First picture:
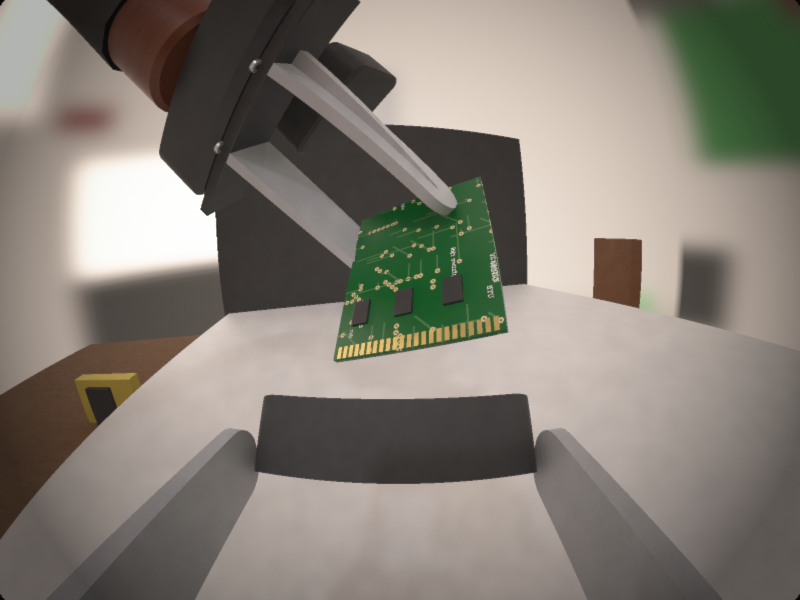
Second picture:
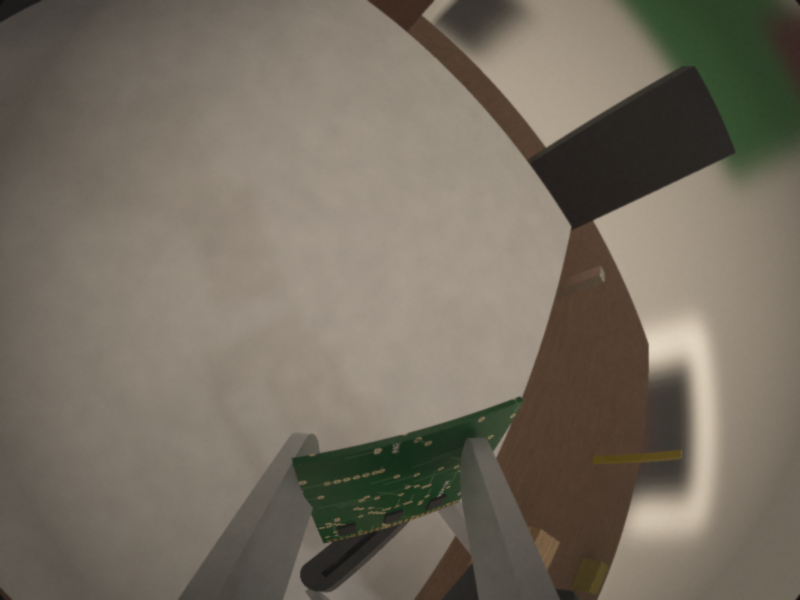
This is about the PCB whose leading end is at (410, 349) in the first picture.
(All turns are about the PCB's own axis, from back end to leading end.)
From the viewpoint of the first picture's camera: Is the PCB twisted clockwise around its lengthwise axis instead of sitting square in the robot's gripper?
yes
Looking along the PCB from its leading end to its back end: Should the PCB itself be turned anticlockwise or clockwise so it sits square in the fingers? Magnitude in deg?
anticlockwise, 23.1°
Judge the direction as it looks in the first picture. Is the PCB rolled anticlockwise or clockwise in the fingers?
clockwise
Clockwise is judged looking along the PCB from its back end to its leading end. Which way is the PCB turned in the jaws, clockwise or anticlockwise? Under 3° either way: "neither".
anticlockwise
